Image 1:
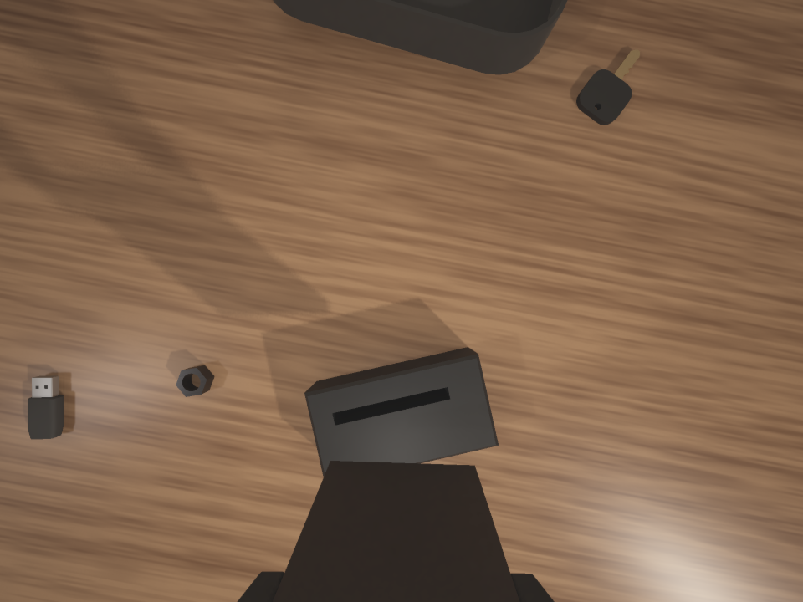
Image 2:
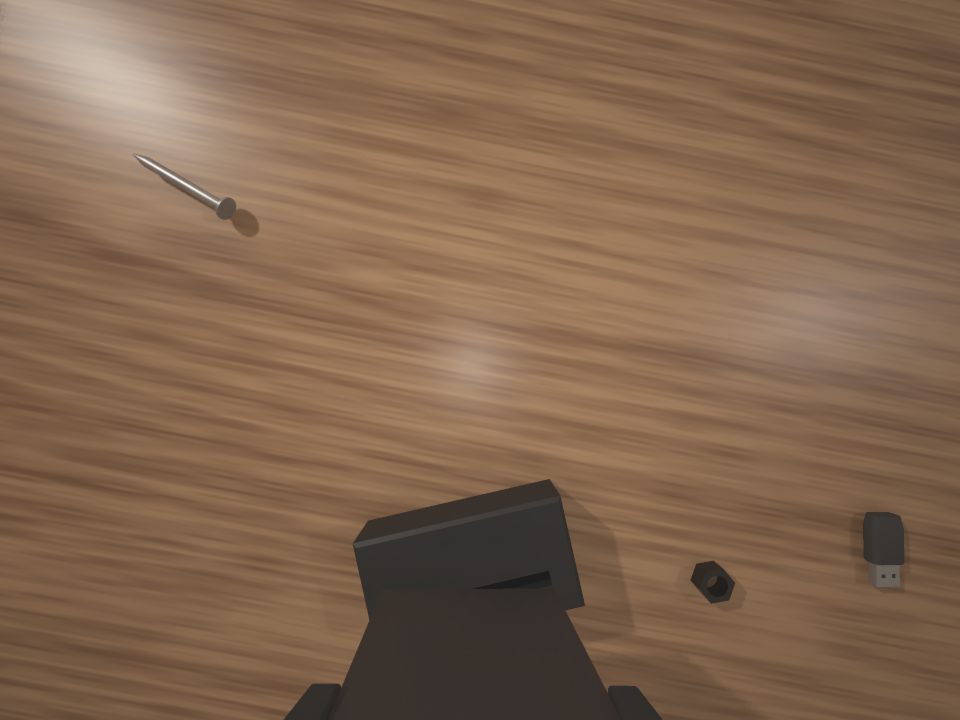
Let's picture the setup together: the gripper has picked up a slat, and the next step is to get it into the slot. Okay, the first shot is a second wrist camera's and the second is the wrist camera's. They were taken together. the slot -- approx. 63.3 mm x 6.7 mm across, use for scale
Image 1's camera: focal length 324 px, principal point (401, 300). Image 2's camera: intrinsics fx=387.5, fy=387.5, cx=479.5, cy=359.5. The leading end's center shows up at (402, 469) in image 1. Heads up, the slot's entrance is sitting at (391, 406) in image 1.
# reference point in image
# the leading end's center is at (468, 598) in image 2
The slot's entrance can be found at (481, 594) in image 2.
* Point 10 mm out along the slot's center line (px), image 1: (391, 412)
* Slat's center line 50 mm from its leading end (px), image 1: (398, 578)
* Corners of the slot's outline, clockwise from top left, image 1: (332, 413), (447, 387), (450, 399), (334, 425)
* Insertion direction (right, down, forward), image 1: [-0.01, 0.00, 1.00]
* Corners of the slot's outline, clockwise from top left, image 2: (410, 602), (548, 570), (552, 585), (414, 617)
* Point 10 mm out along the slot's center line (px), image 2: (482, 608)
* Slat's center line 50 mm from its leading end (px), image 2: (473, 702)
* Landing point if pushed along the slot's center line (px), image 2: (469, 555)
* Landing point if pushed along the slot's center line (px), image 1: (401, 438)
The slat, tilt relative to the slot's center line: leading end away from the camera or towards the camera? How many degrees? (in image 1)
Towards, 6°
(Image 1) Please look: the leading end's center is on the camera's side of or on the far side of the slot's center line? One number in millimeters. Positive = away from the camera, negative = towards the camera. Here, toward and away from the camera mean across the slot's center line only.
17.3
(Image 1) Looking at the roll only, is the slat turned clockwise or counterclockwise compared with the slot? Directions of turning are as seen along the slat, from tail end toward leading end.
Clockwise
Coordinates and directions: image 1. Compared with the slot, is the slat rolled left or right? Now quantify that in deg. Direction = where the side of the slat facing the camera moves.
Right, 14°
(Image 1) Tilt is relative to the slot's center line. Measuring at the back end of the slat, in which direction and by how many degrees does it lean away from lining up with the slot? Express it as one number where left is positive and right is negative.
+2°
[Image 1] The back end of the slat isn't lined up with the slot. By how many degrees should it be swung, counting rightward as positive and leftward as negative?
+2°
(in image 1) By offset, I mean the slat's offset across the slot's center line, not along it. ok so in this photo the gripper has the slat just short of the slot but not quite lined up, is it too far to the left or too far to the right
too far to the right
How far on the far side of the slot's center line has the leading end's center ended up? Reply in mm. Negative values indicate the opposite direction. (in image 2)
-17.4
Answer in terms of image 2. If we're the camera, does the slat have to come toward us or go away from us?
away from us
